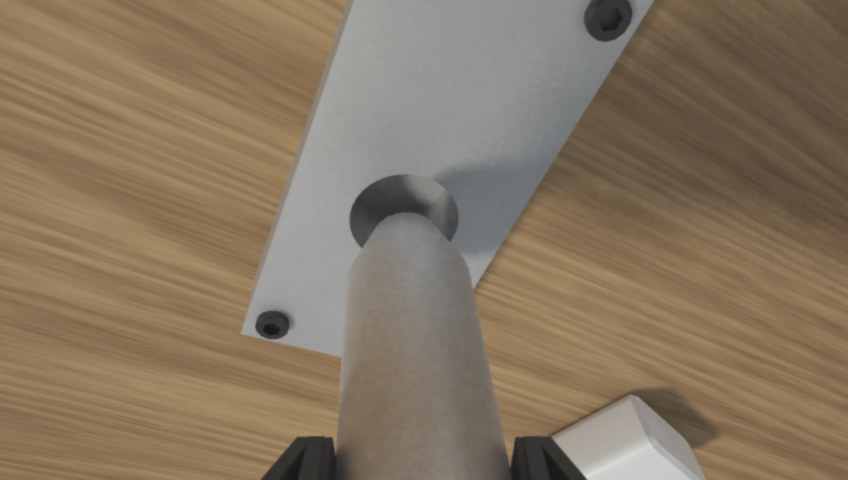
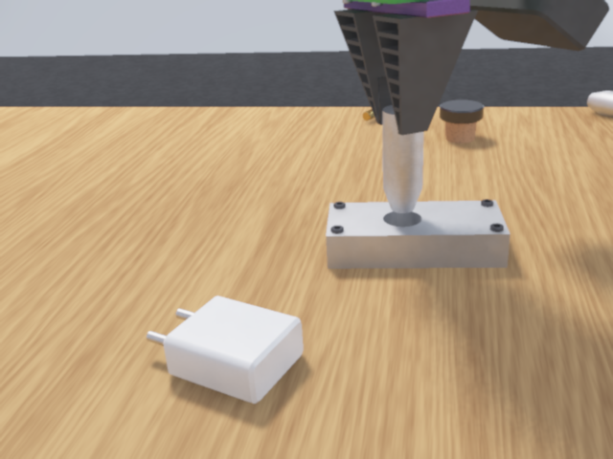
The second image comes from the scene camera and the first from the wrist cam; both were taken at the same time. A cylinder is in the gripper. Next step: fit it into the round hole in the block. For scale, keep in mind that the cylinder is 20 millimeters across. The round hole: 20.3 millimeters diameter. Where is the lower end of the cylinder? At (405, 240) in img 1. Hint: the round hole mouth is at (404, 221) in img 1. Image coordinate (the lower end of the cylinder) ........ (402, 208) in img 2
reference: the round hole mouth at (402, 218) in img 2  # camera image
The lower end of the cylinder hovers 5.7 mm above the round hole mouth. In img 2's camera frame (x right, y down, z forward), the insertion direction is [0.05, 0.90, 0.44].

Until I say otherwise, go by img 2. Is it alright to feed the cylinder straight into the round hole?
Yes. It's lined up and straight, so slide it straight in.
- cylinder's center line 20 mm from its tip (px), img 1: (411, 320)
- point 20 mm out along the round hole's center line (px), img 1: (409, 294)
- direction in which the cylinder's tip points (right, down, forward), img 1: [-0.07, -0.60, 0.80]
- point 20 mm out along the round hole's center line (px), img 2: (402, 182)
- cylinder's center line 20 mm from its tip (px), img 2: (402, 172)
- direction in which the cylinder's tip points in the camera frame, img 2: [0.05, 0.90, 0.44]
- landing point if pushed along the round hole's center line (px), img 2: (402, 218)
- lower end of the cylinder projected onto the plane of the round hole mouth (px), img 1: (404, 221)
